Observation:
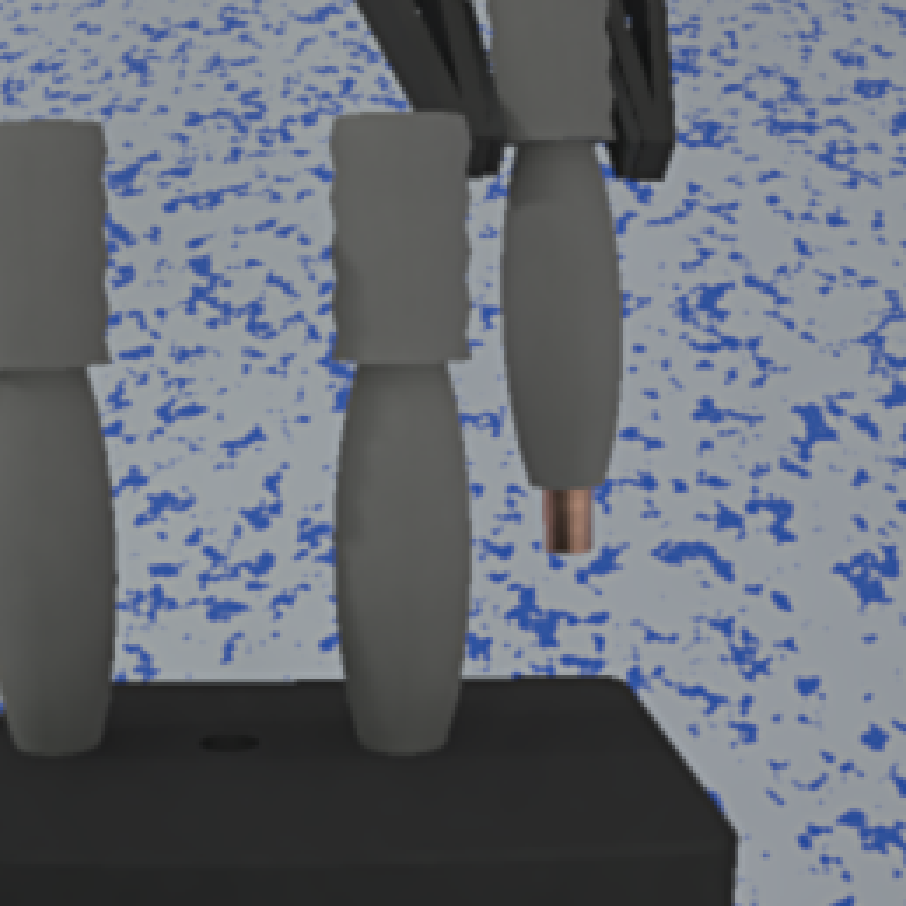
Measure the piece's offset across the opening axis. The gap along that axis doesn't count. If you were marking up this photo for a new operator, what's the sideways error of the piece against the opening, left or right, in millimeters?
Right, 23.2 mm
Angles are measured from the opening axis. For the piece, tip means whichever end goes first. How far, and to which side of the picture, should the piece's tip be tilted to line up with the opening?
2° to the left
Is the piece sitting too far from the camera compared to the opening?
Yes
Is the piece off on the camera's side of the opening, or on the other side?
the other side
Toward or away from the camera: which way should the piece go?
Toward the camera
